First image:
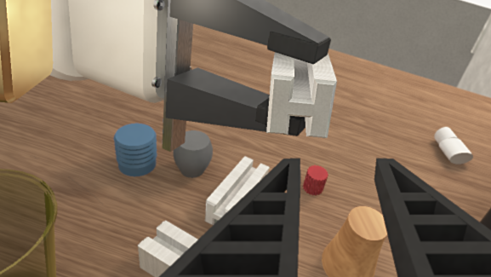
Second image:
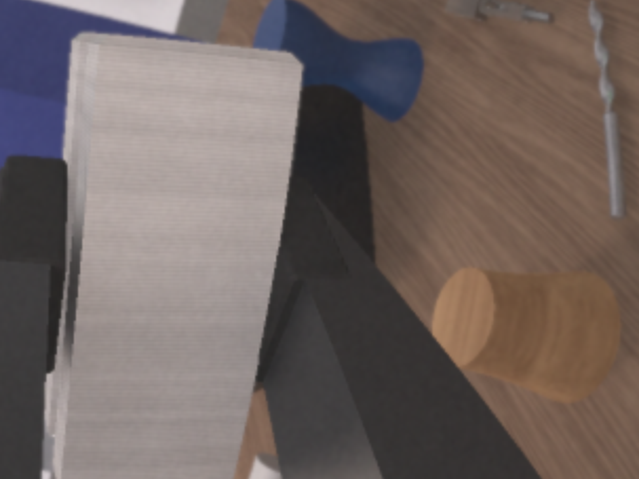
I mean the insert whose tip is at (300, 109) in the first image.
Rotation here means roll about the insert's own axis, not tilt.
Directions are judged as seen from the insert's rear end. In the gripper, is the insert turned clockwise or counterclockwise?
Clockwise
